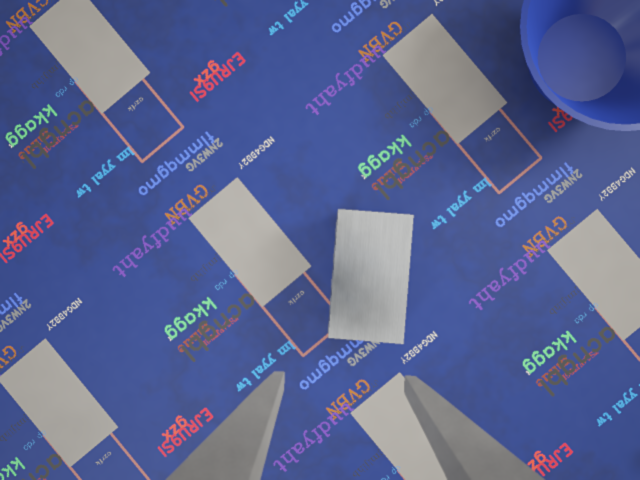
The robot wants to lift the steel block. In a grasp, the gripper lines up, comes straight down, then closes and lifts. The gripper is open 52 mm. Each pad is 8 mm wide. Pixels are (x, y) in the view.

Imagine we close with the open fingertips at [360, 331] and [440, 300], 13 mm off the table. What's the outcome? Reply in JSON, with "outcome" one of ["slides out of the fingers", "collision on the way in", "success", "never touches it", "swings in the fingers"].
{"outcome": "collision on the way in"}
